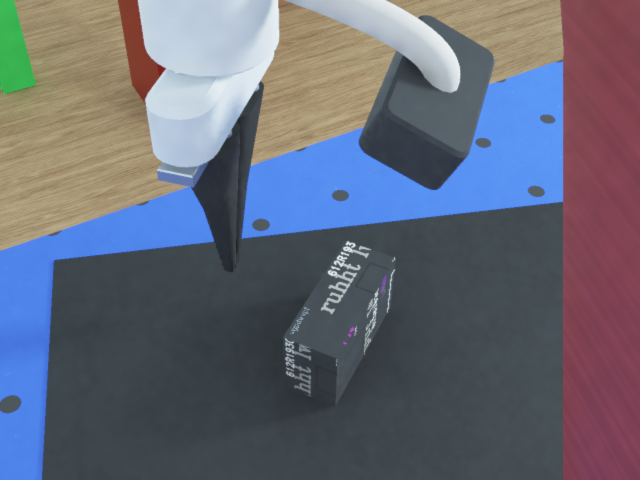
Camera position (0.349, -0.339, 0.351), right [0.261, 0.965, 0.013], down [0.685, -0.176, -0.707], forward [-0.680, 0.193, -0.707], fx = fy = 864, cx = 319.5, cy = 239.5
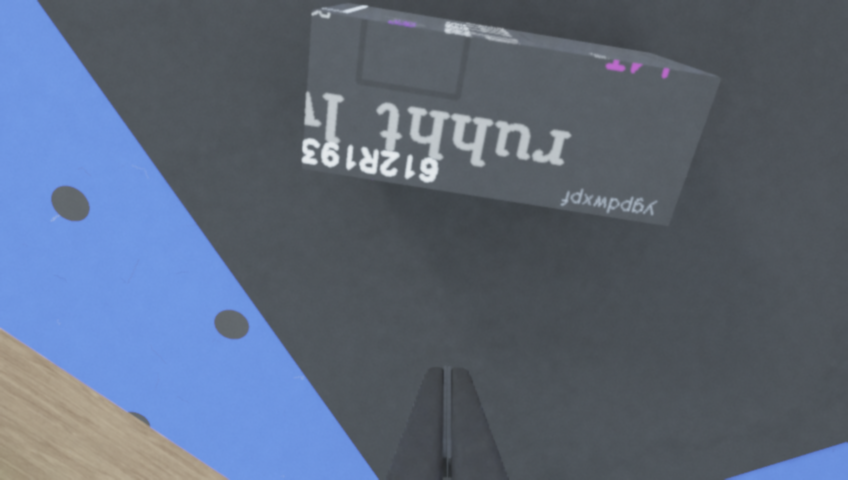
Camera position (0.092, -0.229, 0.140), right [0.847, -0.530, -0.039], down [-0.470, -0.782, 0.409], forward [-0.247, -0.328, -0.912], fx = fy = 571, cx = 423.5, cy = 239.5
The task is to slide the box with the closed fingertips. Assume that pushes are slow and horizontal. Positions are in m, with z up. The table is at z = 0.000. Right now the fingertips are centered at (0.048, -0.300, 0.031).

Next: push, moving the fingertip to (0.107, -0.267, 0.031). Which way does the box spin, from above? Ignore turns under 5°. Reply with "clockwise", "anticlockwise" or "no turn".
anticlockwise

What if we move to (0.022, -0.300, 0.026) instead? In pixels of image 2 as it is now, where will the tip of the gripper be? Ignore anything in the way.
(356, 406)

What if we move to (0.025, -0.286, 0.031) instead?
(330, 374)
